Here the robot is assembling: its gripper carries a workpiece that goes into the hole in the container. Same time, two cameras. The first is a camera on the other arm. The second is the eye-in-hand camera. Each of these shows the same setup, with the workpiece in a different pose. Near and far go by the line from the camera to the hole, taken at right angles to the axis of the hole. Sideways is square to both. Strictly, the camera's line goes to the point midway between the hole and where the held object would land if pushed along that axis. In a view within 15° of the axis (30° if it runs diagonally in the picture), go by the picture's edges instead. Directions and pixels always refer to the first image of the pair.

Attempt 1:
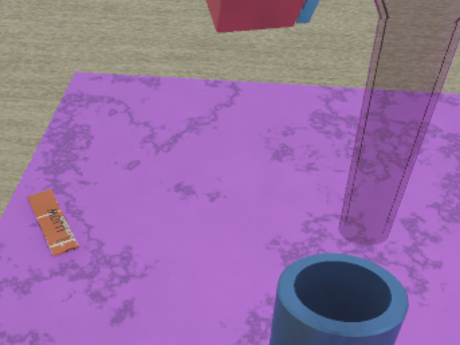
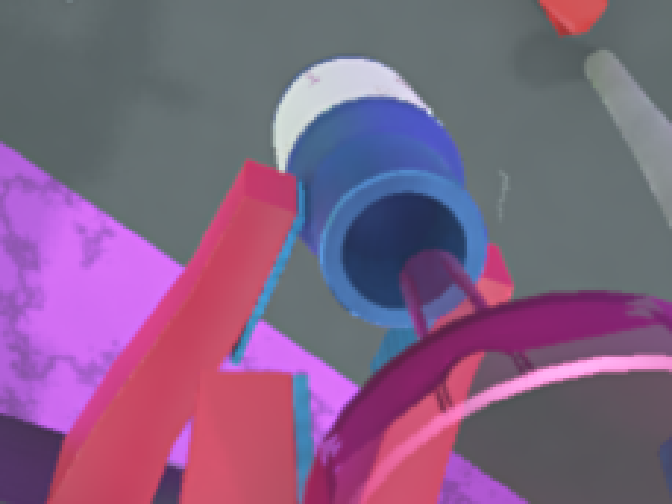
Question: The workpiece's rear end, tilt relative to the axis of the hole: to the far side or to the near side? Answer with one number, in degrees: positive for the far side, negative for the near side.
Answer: 0

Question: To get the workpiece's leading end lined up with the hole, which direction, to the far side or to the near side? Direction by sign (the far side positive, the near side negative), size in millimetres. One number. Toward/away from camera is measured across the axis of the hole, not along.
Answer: -1

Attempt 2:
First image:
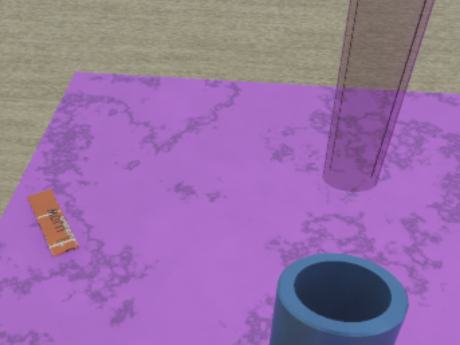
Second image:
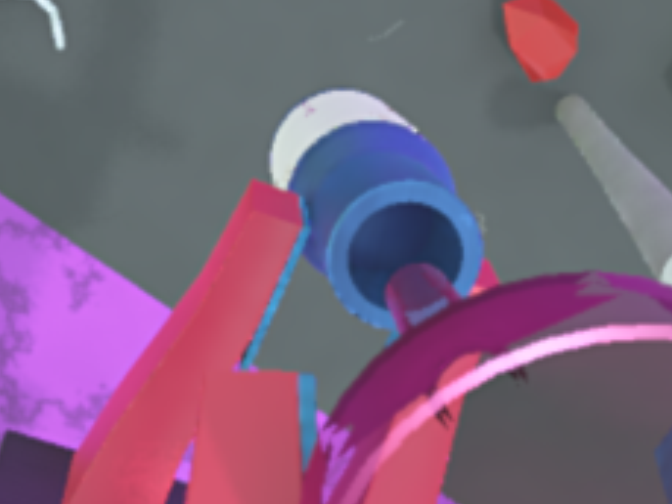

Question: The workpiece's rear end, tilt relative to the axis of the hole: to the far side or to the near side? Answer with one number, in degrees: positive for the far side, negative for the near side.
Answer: 0

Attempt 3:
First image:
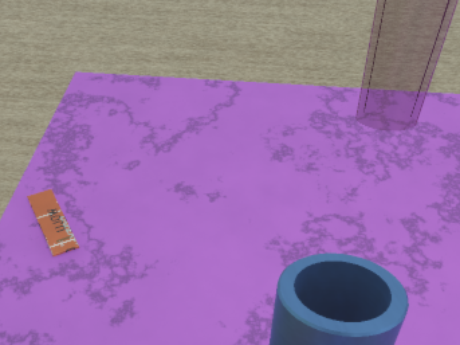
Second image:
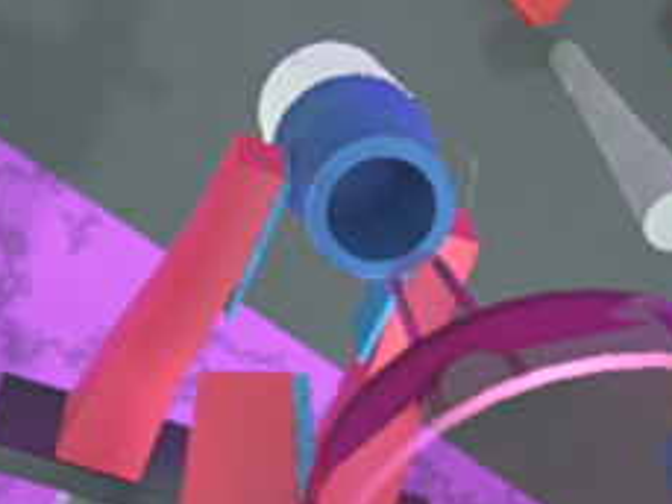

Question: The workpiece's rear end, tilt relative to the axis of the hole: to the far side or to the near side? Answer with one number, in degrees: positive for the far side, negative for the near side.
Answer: 0

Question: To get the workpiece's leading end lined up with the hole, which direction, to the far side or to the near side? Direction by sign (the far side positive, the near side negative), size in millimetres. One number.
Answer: 0
